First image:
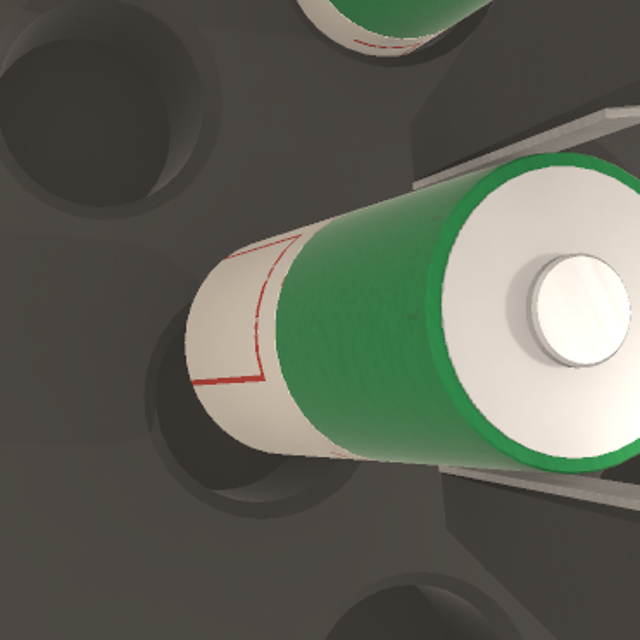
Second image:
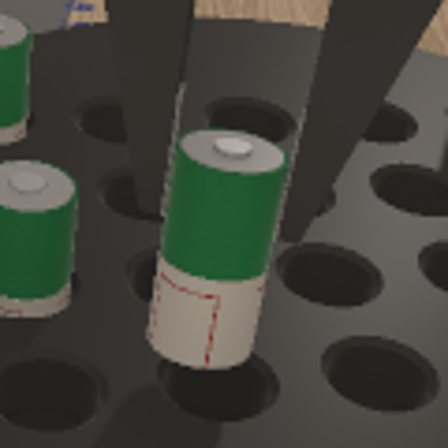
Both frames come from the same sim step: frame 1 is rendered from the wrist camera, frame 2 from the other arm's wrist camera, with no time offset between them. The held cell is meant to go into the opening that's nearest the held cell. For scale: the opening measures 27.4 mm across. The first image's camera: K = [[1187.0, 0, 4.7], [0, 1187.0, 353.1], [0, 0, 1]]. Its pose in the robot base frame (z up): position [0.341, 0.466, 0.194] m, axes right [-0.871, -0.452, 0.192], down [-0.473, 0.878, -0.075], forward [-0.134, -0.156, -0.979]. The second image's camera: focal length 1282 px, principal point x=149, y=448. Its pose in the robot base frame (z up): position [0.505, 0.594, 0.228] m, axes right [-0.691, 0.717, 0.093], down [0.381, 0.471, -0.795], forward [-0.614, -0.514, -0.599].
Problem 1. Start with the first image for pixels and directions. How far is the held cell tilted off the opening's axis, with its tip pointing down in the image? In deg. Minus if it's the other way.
1

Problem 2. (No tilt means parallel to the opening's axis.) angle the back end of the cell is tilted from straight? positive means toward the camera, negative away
-7°

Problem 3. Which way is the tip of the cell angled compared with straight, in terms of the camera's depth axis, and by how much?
Toward the camera, 7°
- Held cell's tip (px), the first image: x=284, y=346
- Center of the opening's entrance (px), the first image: x=262, y=397
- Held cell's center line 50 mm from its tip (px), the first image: x=572, y=311
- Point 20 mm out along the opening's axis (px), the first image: x=319, y=399
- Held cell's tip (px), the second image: x=199, y=341
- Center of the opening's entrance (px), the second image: x=218, y=380
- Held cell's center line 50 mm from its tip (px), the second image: x=232, y=150
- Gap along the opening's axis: 10.8 mm
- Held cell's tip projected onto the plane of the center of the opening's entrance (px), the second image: x=193, y=375
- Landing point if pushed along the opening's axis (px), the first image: x=256, y=349
